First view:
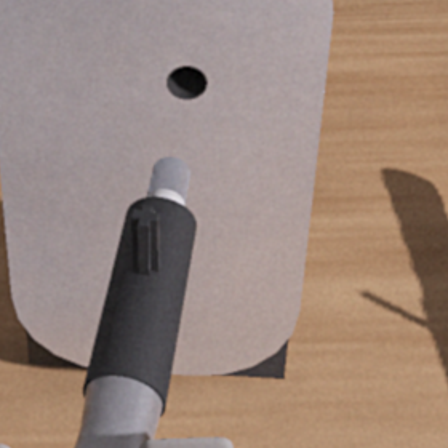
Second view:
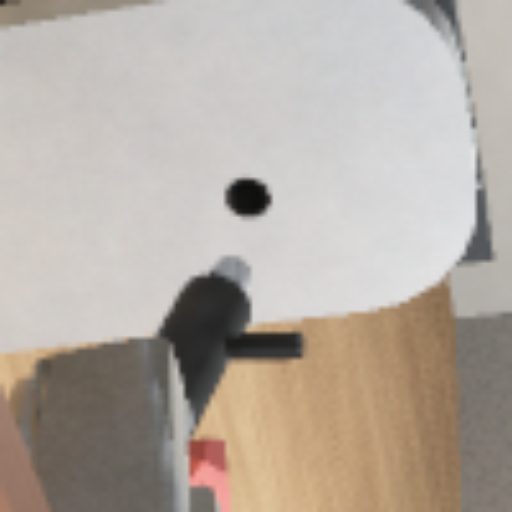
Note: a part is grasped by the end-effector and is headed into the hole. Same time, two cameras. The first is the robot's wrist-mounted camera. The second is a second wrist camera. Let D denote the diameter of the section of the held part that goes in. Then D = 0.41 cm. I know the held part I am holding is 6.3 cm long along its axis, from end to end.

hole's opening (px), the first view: (186, 83)
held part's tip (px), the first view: (172, 169)
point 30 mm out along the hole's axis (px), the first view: (182, 252)
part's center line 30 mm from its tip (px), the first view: (119, 417)
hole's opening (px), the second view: (247, 197)
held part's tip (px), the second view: (232, 273)
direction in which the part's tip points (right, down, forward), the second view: [0.29, -0.46, 0.84]
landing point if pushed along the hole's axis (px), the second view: (248, 187)
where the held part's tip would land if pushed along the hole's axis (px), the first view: (175, 80)
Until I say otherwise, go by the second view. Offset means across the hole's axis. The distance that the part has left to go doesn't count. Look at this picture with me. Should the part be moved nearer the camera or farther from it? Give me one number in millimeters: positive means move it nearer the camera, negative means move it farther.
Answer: -1 mm
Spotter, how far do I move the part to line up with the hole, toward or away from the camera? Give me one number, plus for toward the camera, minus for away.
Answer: -1 mm
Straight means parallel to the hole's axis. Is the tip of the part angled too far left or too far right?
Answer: Too far right
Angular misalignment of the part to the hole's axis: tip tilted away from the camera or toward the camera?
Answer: away
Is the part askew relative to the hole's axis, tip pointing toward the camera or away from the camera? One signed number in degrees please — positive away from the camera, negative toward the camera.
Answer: 4
